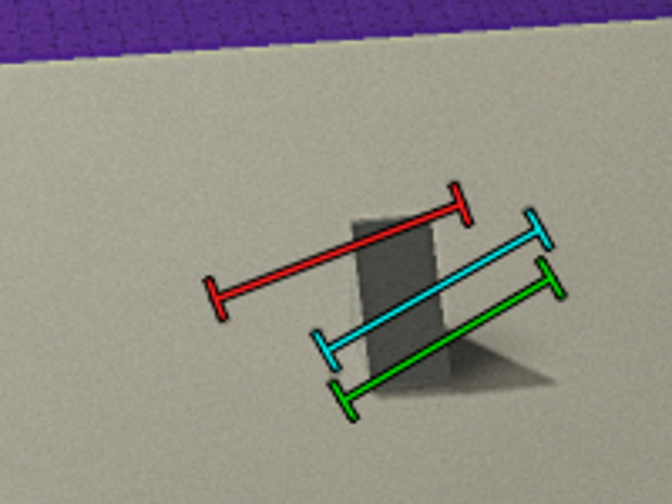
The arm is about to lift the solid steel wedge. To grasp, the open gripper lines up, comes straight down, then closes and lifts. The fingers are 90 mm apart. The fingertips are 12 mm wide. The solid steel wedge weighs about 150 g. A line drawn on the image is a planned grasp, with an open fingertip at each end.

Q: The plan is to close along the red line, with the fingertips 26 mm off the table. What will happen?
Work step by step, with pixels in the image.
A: Open fingertips: [215, 299] and [461, 204]
Way in: clear.
The fingers overlap it by 12 mm from their tips.
They meet a corner or a slope.
That's too steep for friction to hold.
Answer: It slips out as the fingers close.
